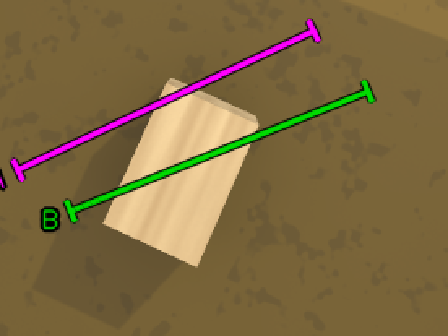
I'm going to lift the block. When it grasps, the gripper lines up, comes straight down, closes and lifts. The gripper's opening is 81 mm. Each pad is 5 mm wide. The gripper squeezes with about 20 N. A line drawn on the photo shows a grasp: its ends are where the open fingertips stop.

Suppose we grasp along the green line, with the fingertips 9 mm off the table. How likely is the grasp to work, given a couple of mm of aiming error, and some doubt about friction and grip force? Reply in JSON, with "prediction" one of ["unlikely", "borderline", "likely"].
{"prediction": "likely"}
